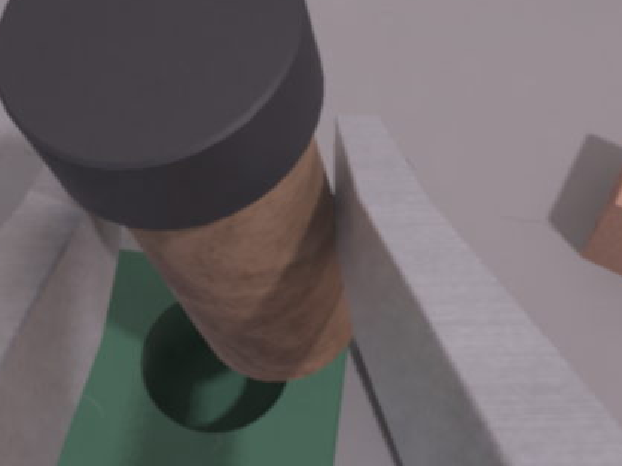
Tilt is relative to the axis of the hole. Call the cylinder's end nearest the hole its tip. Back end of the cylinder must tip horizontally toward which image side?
Right
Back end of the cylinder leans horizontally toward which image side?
Left
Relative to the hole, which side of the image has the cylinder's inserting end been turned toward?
Right
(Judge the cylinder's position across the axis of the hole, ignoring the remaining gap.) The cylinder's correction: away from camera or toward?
Toward the camera.
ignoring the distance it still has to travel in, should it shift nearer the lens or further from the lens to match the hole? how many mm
nearer the lens, 0.9 mm
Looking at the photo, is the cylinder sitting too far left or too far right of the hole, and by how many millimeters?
Too far right, 11.2 mm
